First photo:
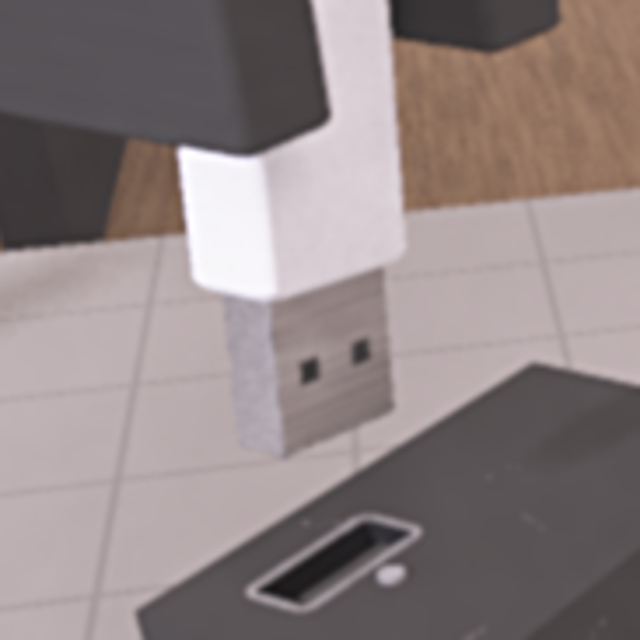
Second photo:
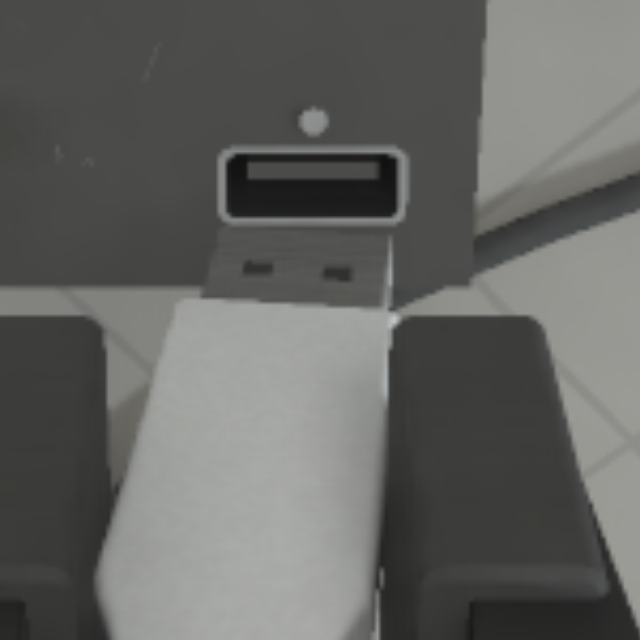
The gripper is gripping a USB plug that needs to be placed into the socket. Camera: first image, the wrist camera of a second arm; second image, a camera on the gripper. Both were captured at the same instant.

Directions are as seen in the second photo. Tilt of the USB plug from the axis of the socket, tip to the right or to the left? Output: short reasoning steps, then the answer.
Tip at [305, 258]
30 mm back along its center line: [253, 520]
If it were straight, that would be at [319, 519]
The difference has a component of 65.4 px to the left
At about 17.82 px/mm, that's 65.4 / 17.82 = 3.7 mm
Its tail end leans asin(3.7 / 30) = 7° that way, so its tip points to the right
Answer: right
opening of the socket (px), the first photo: [336, 561]
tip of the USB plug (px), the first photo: [318, 429]
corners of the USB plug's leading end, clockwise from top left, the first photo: [236, 447], [351, 401], [396, 411], [284, 459]
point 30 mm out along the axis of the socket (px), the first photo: [264, 185]
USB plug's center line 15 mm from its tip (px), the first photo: [300, 230]
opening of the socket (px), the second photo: [312, 186]
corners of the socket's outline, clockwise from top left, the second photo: [226, 154], [399, 154], [397, 217], [226, 217]
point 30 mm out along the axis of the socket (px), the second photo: [326, 411]
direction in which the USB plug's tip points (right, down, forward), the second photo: [0.12, -0.45, 0.89]
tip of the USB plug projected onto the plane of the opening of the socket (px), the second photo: [301, 186]
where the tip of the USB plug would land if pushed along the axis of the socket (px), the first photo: [342, 556]
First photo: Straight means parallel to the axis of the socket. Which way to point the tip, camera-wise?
Away from the camera.
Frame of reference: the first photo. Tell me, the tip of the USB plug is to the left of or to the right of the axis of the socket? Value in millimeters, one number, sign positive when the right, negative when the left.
0.6
